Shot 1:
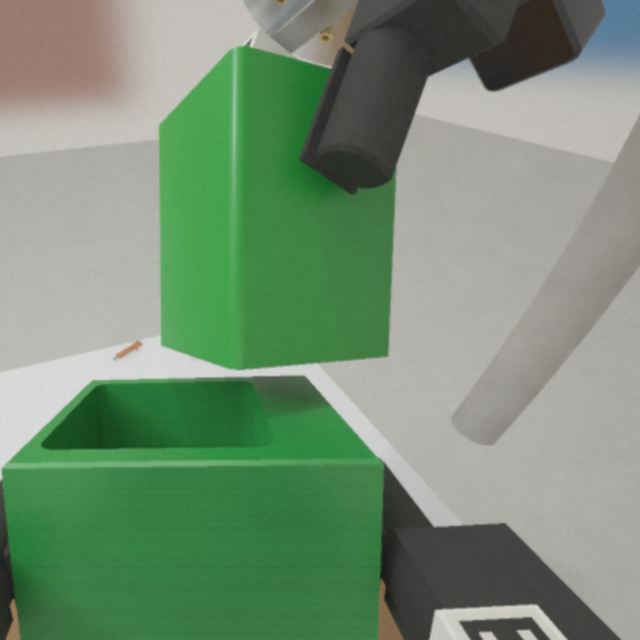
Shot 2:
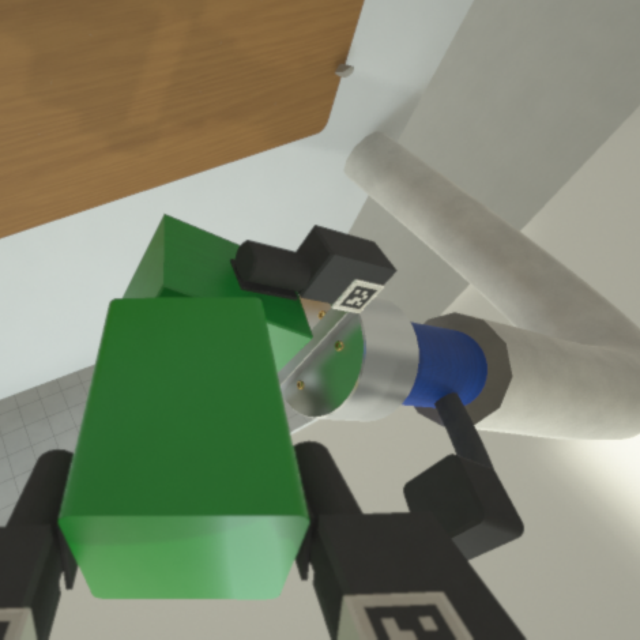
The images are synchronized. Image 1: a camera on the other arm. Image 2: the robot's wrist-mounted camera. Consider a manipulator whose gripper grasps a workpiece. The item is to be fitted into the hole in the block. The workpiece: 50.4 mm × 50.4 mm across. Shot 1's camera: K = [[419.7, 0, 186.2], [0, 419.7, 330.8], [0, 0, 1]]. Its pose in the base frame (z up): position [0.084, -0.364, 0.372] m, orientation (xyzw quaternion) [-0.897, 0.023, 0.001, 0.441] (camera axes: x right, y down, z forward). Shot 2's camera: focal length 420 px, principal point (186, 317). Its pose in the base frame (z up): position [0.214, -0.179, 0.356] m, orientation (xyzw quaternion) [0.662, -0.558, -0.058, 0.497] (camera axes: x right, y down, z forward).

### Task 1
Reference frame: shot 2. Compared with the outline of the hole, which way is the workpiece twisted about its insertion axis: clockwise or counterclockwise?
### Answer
It's twisted counterclockwise.

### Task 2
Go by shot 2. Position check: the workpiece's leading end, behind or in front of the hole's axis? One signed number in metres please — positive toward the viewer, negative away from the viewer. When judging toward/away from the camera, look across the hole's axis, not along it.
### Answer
0.0330

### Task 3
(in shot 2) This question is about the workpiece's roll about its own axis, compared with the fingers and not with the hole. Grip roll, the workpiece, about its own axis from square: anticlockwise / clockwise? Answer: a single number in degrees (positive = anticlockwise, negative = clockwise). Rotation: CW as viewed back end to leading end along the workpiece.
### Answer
-0.1

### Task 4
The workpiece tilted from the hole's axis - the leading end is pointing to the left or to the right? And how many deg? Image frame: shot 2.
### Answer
right, 1.9°

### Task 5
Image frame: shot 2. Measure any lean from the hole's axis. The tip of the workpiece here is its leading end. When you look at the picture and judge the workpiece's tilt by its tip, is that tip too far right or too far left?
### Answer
The tip is too far right.

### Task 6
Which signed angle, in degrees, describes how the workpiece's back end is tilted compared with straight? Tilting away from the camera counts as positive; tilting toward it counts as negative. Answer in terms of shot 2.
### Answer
-3.1°
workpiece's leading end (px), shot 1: (264, 350)
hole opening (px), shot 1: (166, 407)
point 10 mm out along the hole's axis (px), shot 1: (164, 372)
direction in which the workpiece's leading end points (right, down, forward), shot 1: [0.00, 1.00, 0.10]
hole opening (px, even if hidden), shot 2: (188, 382)
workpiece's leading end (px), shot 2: (186, 352)
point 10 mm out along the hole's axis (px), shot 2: (189, 401)
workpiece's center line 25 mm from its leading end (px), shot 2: (185, 409)
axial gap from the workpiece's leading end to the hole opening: 0.0122 m
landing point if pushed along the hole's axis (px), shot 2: (185, 328)
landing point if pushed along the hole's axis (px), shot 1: (264, 389)
